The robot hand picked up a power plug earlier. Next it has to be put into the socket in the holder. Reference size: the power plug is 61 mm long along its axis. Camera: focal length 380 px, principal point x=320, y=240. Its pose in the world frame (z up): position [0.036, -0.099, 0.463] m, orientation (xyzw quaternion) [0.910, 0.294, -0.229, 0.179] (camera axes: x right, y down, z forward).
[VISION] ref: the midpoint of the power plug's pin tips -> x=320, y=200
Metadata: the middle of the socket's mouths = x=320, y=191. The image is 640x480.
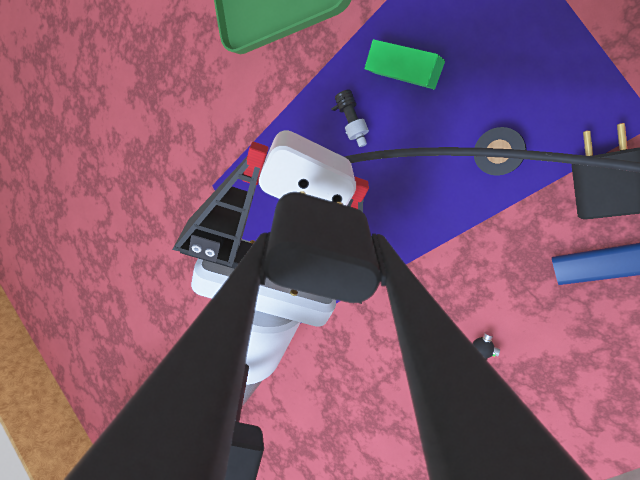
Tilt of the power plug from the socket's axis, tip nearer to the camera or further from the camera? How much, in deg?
0°
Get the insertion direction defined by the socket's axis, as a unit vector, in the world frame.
[-0.60, 0.00, -0.80]
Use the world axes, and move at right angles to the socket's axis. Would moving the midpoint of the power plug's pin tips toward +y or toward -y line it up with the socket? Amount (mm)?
0.2 mm -y
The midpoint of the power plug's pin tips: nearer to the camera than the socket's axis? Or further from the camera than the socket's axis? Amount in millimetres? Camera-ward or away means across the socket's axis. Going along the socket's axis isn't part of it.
0.1 mm nearer
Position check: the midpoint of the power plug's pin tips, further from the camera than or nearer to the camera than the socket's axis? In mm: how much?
0.1 mm nearer
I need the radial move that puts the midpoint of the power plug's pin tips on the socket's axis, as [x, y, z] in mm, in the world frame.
[0.0, -0.2, 0.0]
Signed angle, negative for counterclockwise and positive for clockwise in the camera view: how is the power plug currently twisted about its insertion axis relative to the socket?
-9°
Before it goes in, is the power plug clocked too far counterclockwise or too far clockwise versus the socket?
counterclockwise
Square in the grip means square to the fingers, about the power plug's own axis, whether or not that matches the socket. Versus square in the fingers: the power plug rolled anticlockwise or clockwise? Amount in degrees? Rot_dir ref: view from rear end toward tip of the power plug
17° clockwise
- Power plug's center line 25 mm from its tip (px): x=321, y=225
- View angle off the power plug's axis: 25°
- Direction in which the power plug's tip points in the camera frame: [-0.01, -0.52, 0.85]
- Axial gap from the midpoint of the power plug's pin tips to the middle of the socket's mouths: 10.2 mm
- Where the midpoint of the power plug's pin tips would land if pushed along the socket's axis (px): x=320, y=191
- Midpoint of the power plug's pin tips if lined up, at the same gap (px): x=320, y=200
